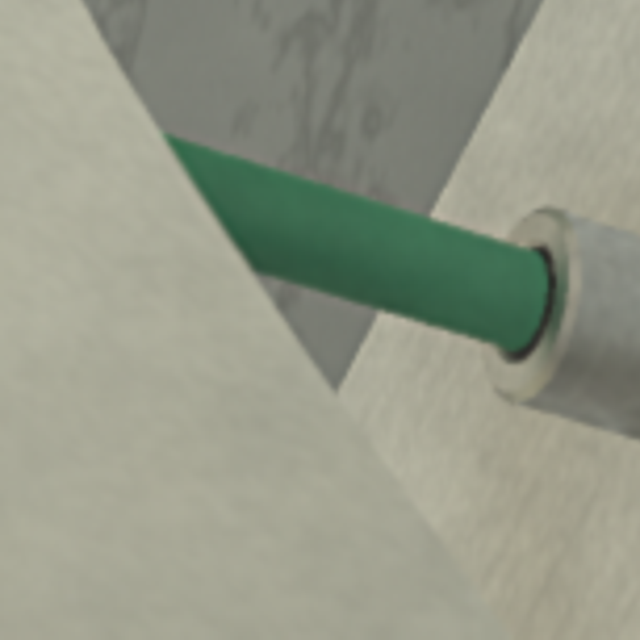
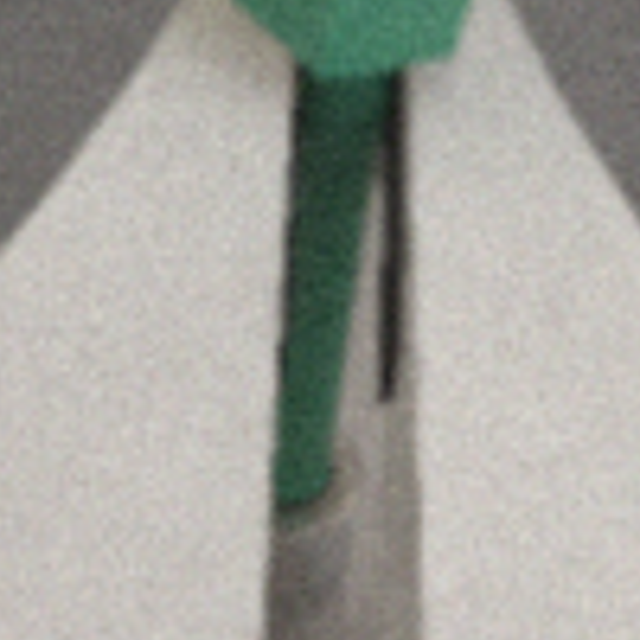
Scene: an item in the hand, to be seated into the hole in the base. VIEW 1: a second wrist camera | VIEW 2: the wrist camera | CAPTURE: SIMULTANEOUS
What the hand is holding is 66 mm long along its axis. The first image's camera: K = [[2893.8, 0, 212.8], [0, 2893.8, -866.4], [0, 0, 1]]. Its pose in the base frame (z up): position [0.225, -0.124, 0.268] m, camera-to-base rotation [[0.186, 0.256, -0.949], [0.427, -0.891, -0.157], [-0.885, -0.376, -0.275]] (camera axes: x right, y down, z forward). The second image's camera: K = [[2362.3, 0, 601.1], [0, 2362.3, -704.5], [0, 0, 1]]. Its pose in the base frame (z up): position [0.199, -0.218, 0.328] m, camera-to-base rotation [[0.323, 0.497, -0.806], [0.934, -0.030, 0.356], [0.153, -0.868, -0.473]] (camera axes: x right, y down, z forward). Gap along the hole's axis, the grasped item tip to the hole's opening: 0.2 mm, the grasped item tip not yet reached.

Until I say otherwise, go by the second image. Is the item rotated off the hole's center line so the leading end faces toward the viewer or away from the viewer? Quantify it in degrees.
0°
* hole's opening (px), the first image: [523, 301]
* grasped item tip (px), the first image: [521, 300]
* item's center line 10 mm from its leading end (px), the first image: [334, 241]
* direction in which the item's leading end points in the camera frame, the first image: [0.89, 0.38, 0.27]
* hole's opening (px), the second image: [290, 467]
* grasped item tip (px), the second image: [292, 466]
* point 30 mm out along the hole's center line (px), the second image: [341, 114]
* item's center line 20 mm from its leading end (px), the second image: [324, 238]
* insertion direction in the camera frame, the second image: [-0.15, 0.87, 0.47]
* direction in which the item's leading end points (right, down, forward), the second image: [-0.15, 0.87, 0.47]
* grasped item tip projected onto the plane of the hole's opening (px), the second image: [292, 468]
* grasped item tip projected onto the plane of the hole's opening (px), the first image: [524, 300]
